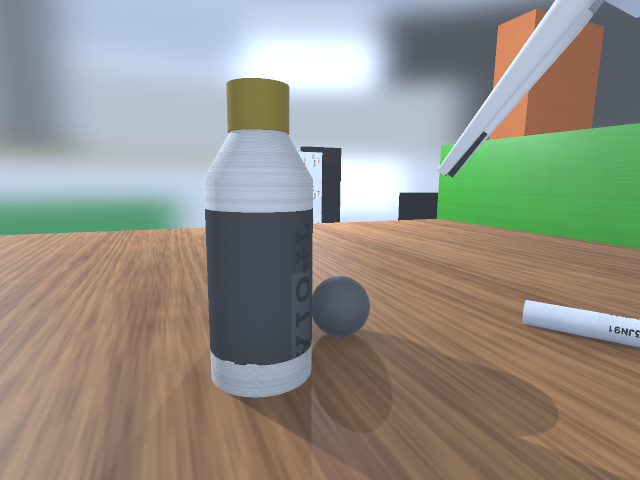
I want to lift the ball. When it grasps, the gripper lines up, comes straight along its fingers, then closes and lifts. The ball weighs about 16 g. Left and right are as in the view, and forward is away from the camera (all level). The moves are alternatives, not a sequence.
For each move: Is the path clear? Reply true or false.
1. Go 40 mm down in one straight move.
true
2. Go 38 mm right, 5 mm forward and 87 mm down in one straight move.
true
